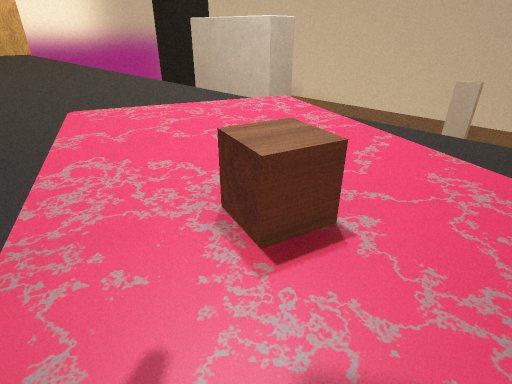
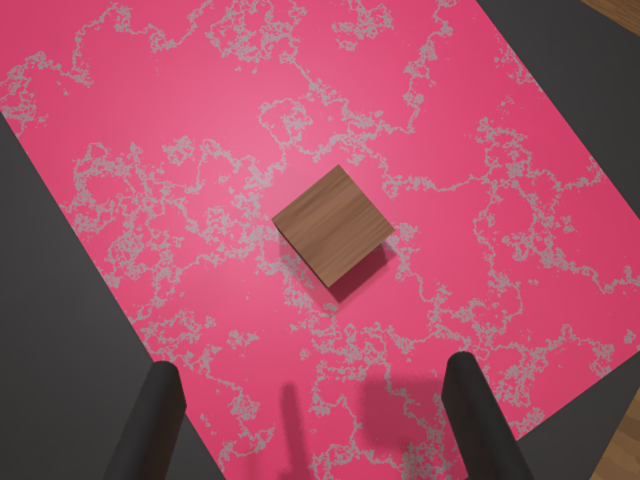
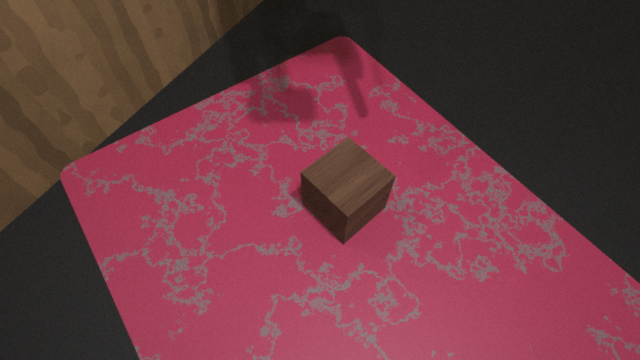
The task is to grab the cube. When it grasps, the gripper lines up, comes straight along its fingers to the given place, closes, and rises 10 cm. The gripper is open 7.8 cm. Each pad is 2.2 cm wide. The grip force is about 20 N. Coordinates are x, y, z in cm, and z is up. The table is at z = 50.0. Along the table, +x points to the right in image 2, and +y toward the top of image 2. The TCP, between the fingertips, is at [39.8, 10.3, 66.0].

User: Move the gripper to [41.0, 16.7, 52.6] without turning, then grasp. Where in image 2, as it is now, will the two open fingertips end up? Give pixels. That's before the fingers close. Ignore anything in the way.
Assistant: [271, 231] and [393, 228]

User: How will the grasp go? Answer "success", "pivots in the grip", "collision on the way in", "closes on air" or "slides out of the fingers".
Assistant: success

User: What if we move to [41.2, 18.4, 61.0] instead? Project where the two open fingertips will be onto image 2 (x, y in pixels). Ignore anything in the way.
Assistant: [256, 168] and [431, 164]

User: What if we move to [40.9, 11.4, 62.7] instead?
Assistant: [241, 335] and [444, 329]

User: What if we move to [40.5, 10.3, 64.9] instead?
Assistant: [215, 375] and [453, 368]

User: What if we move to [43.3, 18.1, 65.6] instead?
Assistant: [301, 139] and [534, 134]

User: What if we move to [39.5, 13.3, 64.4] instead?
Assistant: [191, 284] and [416, 278]

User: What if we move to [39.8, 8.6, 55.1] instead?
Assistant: [243, 369] and [382, 365]
